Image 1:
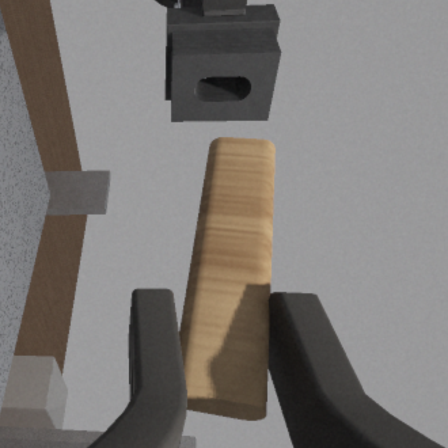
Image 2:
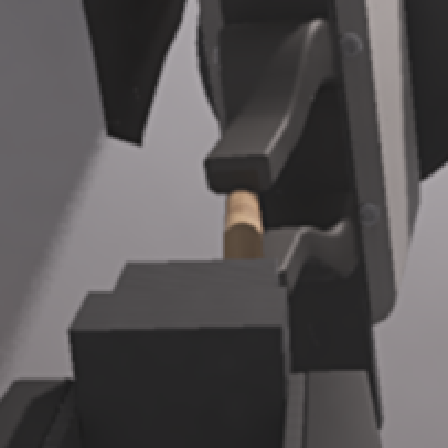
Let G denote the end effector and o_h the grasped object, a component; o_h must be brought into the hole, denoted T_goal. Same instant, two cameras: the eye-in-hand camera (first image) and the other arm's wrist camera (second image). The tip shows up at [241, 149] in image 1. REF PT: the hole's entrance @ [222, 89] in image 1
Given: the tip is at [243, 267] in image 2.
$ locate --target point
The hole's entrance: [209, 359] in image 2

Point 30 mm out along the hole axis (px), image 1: [234, 166]
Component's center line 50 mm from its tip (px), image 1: [217, 394]
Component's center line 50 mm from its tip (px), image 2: [242, 216]
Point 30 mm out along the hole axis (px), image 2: [229, 272]
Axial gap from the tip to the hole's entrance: 27.7 mm
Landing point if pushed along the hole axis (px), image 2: [227, 347]
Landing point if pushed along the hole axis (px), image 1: [229, 80]
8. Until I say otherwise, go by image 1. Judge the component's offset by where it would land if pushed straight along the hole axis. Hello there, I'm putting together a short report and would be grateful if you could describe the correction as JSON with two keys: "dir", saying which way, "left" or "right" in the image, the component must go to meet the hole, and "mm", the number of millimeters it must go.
{"dir": "left", "mm": 1.9}
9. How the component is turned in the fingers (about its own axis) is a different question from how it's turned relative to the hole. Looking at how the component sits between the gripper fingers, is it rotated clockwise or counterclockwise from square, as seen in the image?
Counterclockwise
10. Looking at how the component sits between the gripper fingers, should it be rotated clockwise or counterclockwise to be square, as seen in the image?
Clockwise
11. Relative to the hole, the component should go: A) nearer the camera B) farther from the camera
B
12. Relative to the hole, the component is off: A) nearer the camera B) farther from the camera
A
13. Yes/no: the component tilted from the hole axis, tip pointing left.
No
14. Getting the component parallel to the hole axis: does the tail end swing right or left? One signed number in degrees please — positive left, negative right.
-9.3
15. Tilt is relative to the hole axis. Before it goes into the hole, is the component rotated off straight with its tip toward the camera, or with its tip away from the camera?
It's rotated with its tip toward the camera.
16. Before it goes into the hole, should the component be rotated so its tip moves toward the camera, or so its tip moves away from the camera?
It should be rotated so its tip moves away from the camera.
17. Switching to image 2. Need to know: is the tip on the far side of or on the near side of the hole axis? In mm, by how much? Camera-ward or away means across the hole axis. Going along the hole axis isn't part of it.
Near side, 1.9 mm
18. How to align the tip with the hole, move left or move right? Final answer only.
Left
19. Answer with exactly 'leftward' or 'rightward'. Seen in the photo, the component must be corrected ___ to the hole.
leftward
